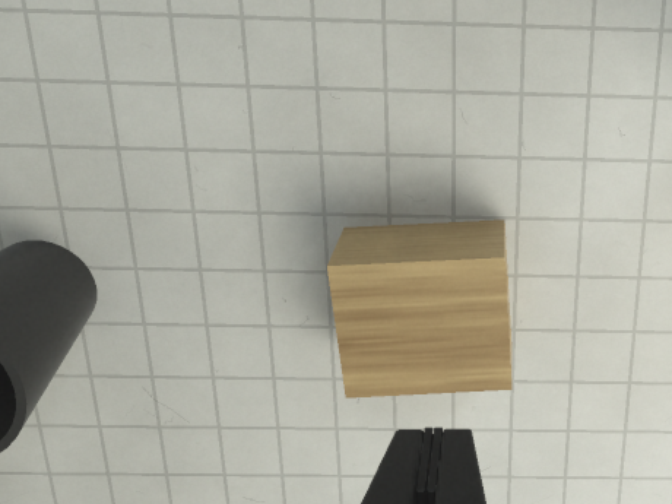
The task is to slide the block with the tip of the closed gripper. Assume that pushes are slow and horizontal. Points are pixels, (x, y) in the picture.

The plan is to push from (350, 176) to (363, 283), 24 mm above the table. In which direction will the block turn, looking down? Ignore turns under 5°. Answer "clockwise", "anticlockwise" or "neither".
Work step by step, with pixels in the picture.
In the picture, it goes mostly down.
The center of mass is at (426, 307). Projected to the push's height, it's at (425, 313).
The push's line passes left of the center of mass.
Pushing down, left of the center of mass, turns it counterclockwise.
Answer: anticlockwise
